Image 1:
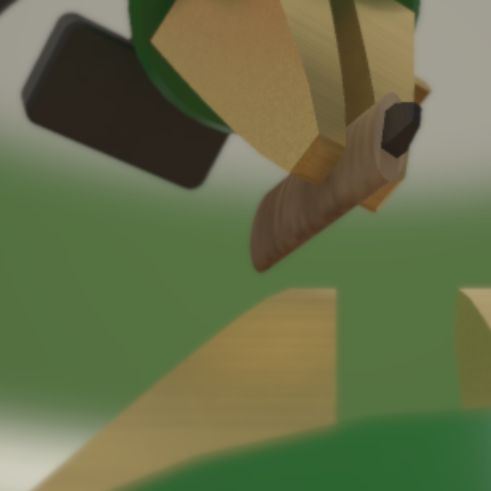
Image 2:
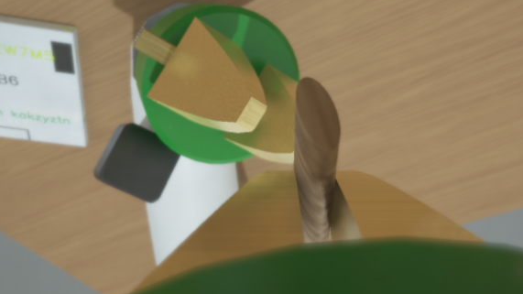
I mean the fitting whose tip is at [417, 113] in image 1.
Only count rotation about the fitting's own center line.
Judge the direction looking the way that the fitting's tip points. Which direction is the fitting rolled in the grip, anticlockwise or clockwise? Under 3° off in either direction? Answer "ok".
anticlockwise
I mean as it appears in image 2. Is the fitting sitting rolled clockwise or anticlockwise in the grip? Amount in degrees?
anticlockwise, 9°
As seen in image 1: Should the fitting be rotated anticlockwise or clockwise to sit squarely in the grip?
anticlockwise
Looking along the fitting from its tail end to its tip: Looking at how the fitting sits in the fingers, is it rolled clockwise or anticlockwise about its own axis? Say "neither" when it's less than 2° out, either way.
anticlockwise
